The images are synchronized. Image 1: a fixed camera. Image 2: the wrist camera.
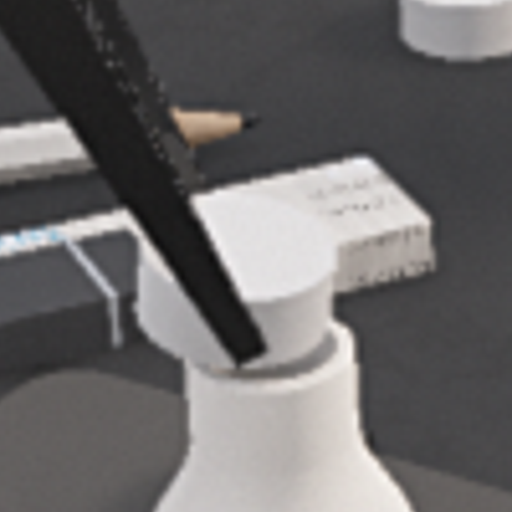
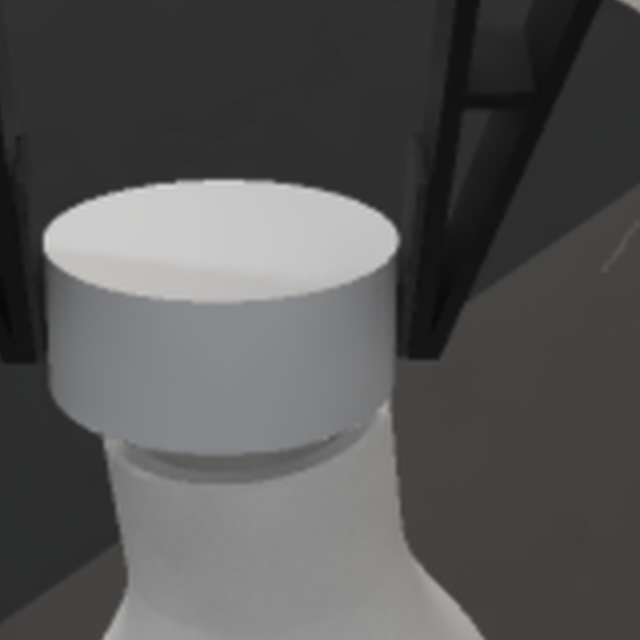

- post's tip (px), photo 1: [269, 347]
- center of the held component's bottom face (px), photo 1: [232, 314]
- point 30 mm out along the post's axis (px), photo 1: [258, 177]
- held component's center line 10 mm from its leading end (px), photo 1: [237, 262]
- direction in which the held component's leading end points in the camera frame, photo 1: [-0.20, 0.81, 0.55]
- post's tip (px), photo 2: [244, 404]
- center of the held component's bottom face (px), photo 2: [221, 379]
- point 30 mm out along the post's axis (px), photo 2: [200, 94]
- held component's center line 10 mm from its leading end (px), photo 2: [221, 270]
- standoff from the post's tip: 5.9 mm
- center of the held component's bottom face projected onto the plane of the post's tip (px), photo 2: [230, 437]
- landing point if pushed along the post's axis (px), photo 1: [235, 347]
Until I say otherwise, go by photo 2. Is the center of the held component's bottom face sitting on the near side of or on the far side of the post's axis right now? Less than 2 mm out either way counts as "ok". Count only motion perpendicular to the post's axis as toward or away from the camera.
near side
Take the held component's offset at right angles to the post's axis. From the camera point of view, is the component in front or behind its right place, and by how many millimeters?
In front, 5.0 mm
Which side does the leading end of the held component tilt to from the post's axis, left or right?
left
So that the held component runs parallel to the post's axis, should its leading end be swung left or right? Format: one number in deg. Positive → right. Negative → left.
7.2
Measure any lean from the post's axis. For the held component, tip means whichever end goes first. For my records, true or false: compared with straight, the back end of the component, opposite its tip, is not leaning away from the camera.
False
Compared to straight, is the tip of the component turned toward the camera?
Yes
